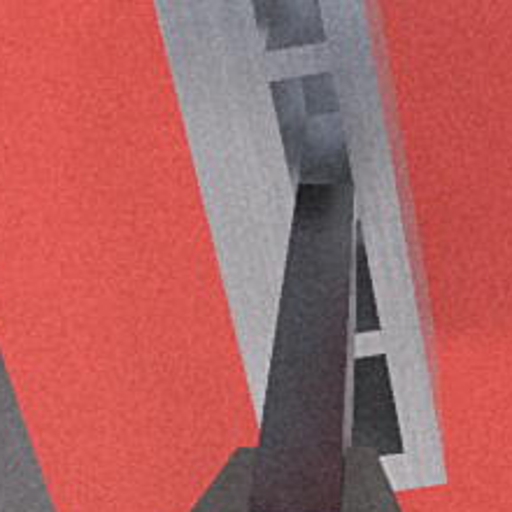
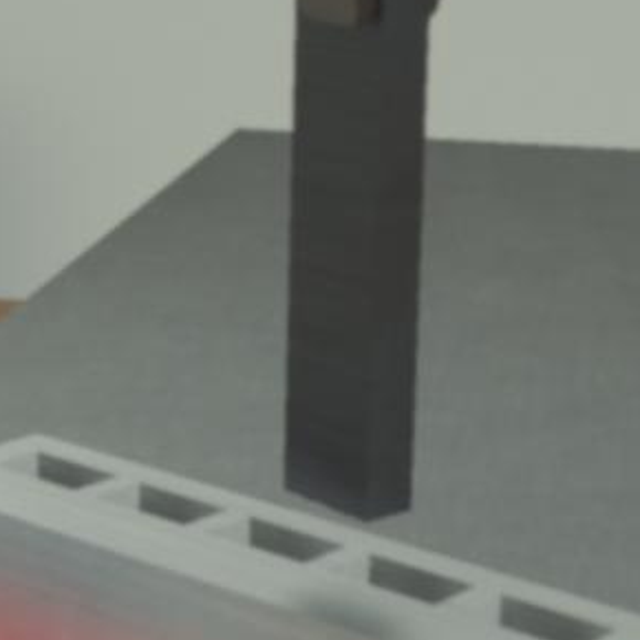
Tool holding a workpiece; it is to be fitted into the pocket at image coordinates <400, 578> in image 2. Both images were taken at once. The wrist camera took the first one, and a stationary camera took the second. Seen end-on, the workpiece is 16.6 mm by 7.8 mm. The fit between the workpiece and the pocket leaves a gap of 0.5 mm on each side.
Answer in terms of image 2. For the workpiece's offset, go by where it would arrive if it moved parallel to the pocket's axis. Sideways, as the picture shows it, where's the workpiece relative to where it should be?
Too far left
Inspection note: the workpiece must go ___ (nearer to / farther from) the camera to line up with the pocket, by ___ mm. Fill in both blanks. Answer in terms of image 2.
Nearer to, 5.9 mm
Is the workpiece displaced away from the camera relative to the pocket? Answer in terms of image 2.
Yes
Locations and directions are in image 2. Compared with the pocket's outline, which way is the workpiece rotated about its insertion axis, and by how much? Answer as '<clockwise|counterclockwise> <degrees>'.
clockwise 10
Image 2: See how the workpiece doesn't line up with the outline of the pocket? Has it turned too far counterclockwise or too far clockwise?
clockwise
